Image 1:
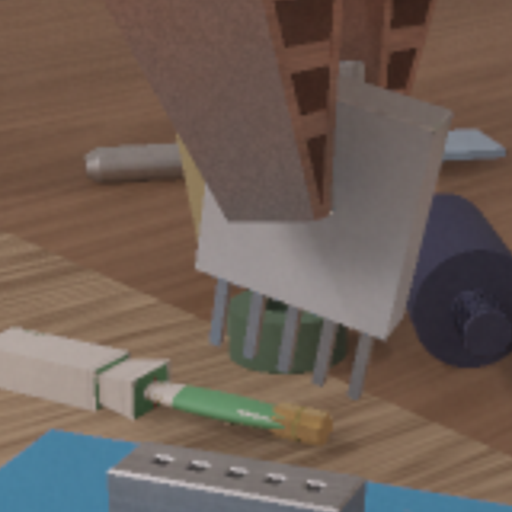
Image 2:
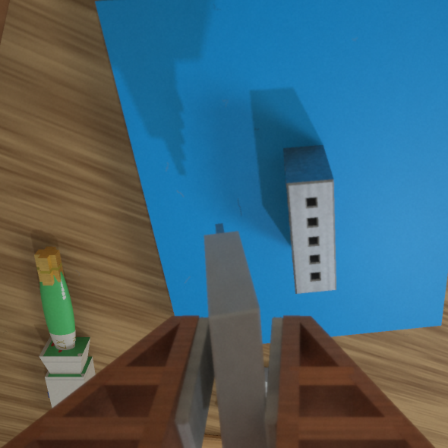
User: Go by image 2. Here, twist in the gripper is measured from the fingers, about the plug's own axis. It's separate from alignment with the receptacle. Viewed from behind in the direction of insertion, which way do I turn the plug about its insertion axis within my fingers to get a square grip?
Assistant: Clockwise
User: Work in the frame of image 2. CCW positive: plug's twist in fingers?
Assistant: +2.5°
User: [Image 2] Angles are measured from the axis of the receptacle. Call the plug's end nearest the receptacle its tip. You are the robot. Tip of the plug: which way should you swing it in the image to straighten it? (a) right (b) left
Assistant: a
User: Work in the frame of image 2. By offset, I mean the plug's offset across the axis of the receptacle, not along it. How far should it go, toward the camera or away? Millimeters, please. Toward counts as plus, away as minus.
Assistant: +2.8 mm
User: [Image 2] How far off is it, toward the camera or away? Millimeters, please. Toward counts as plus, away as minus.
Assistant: -2.8 mm
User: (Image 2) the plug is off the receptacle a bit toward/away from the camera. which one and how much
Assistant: away, 2.8 mm
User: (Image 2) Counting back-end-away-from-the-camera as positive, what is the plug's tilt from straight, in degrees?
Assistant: -13.8 degrees
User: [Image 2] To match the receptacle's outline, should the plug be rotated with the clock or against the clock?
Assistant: against
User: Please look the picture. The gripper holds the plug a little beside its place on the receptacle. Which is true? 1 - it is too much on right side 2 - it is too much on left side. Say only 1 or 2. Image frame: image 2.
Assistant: 2
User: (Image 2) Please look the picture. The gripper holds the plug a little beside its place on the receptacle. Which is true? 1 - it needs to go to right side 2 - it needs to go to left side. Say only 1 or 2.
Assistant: 1
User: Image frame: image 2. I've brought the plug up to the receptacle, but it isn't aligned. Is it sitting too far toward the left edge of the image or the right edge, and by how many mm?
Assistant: The left edge, 19.7 mm
